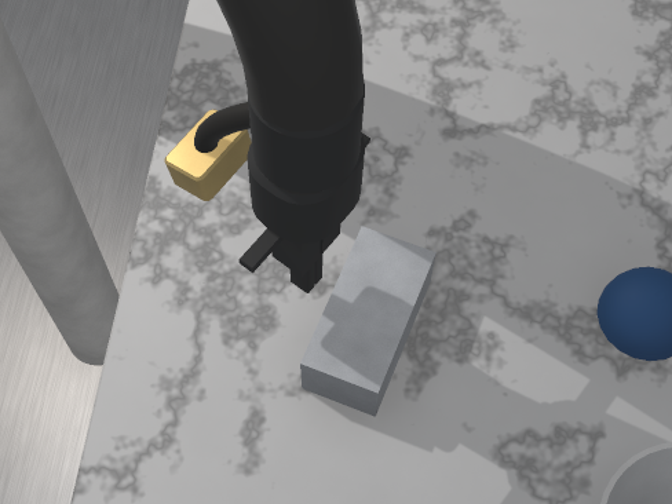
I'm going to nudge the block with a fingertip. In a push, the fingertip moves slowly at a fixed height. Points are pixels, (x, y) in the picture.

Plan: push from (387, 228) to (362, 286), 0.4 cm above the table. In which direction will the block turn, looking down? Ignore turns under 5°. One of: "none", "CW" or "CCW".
CCW
